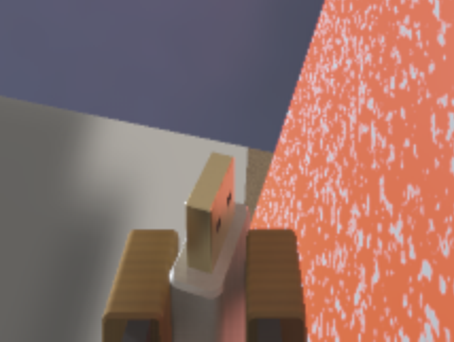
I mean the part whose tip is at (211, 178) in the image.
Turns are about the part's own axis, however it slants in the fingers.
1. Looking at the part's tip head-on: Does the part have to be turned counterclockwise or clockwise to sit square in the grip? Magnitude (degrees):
counterclockwise, 17°
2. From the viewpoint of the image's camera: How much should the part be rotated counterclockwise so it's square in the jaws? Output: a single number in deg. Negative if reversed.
17
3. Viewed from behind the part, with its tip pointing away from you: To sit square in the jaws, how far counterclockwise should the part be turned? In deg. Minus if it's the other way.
-17
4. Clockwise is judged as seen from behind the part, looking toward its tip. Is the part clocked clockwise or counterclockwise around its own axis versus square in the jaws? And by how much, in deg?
counterclockwise, 17°
